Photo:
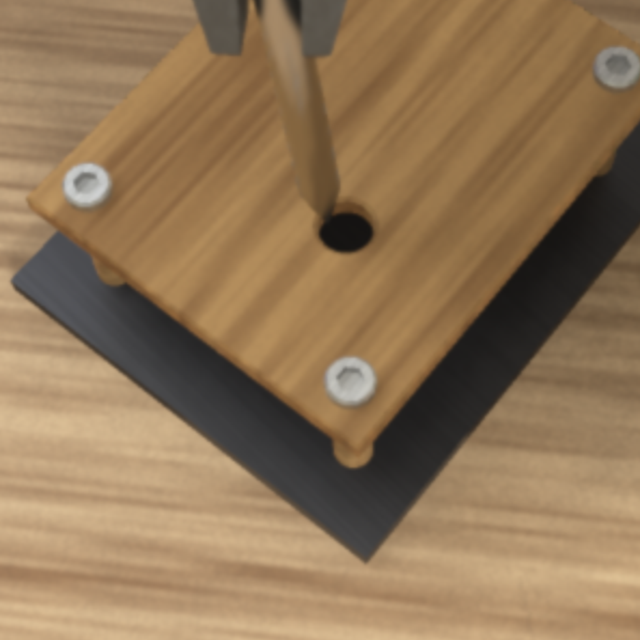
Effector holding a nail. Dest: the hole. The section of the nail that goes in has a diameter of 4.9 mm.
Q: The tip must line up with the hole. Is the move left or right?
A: Right
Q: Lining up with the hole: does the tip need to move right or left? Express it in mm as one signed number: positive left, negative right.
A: -2.3
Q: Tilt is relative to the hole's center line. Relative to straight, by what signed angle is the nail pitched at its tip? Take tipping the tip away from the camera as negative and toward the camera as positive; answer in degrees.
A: +5.1°
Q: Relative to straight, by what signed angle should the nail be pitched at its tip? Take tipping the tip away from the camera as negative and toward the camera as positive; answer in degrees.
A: -5.1°
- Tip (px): (326,220)
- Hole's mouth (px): (345,225)
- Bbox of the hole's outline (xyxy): [317, 199, 374, 251]
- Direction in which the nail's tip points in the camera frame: [0.11, 0.49, 0.86]
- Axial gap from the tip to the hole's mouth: 1.6 mm
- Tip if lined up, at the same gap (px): (345,219)
